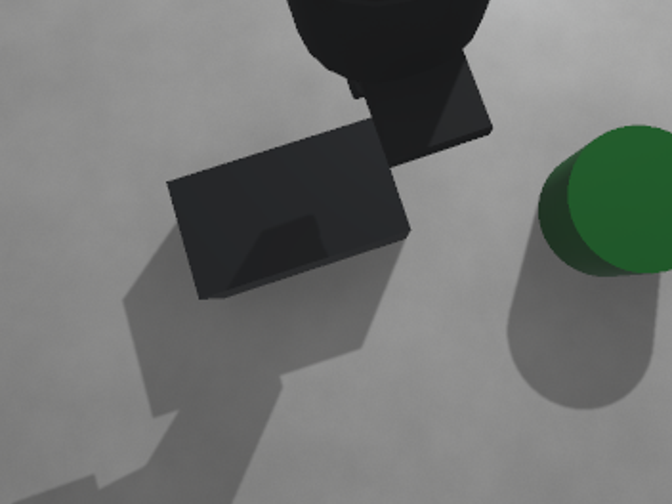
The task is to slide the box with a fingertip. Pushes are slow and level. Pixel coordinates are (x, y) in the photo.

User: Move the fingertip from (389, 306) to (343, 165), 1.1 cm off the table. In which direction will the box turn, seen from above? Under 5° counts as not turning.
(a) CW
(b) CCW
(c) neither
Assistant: b
